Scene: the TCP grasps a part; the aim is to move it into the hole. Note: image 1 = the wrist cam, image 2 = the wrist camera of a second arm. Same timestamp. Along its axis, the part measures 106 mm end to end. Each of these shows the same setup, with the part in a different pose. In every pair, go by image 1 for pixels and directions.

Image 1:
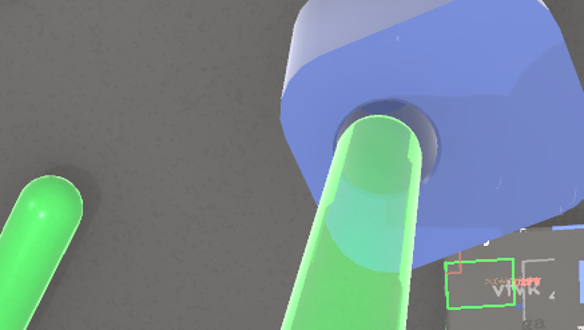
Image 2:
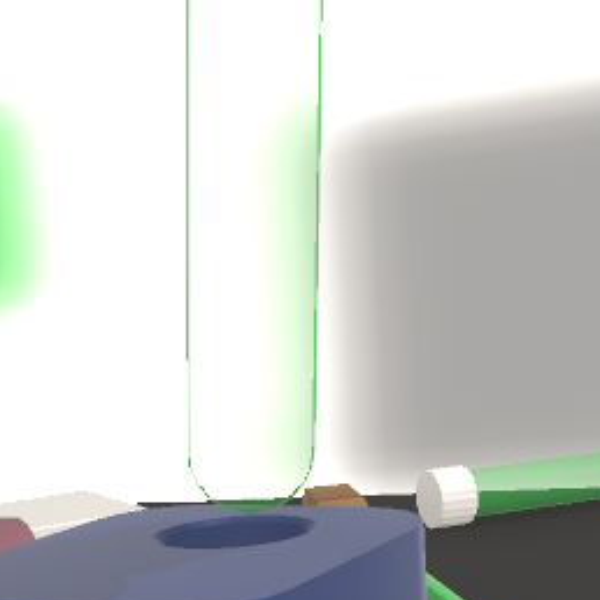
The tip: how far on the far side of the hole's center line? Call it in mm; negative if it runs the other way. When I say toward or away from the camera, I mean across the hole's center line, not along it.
-2.2
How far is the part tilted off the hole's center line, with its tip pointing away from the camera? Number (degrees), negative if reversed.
+1
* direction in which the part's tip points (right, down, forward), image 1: [0.13, -0.33, 0.94]

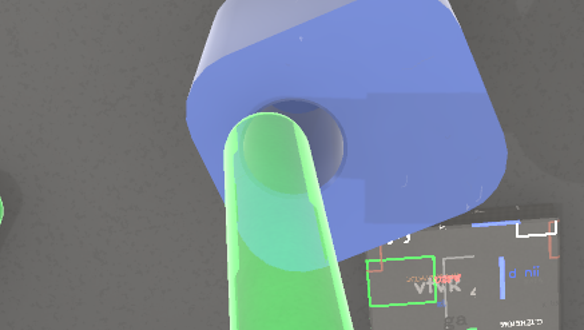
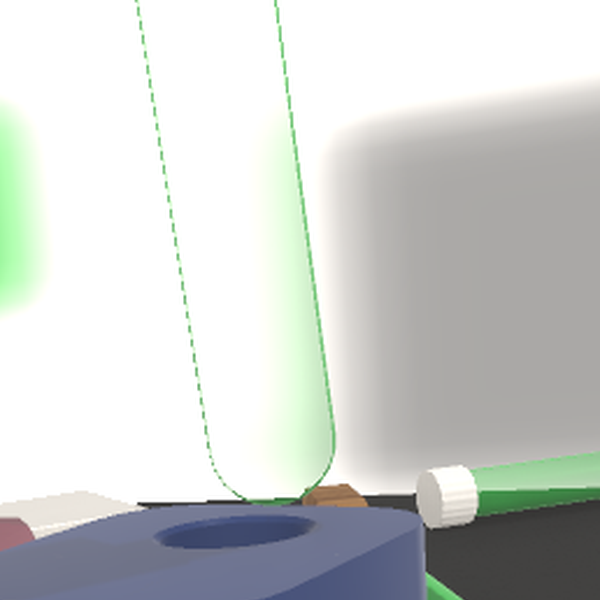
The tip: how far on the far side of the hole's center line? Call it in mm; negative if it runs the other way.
-2.5
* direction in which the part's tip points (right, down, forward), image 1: [-0.09, -0.33, 0.94]

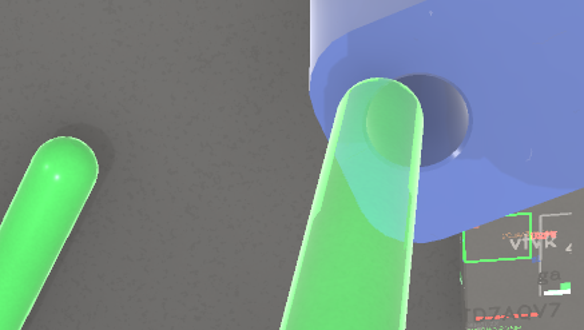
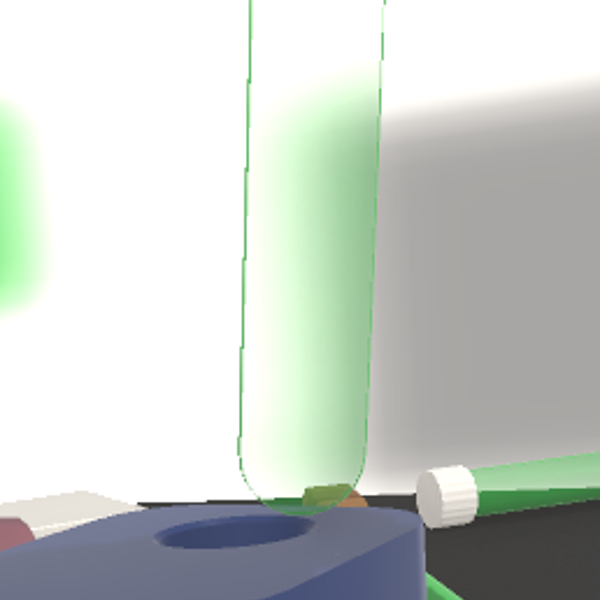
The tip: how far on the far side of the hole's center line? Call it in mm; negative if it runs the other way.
-5.8
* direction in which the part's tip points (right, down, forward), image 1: [0.13, -0.42, 0.90]
